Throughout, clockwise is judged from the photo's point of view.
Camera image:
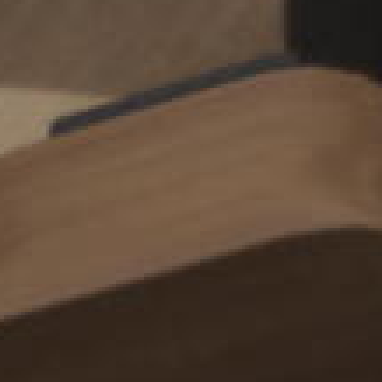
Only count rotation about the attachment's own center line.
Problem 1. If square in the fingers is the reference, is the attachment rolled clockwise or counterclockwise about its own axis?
counterclockwise
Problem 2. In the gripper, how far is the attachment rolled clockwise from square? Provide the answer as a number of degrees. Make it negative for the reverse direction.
-16
